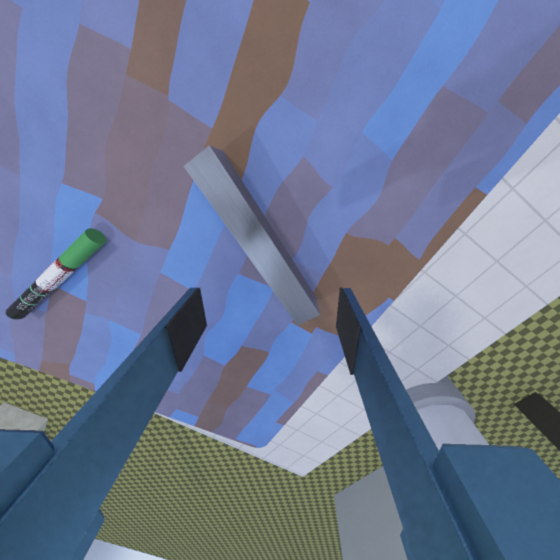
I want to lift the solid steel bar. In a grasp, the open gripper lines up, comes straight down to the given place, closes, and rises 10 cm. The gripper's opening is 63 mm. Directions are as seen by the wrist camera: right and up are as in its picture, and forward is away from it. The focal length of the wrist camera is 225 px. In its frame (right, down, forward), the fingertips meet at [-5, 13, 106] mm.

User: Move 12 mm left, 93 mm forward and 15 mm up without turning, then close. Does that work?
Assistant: No.
